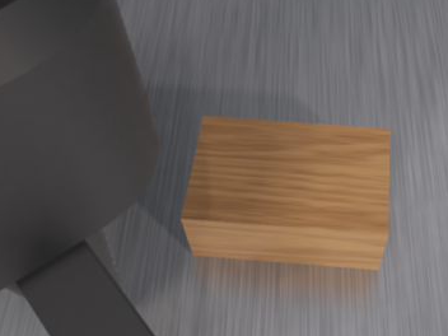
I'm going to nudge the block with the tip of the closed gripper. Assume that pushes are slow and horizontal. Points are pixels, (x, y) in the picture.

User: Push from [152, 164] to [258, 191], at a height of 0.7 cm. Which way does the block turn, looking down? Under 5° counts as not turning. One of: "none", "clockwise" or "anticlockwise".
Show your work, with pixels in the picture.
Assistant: In the picture, it goes mostly right.
The center of mass is at [290, 192]. Projected to the push's height, it's at [290, 201].
The push's line passes through the center of mass.
Pushing right, through the center of mass, slides it with almost no turn.
Answer: none
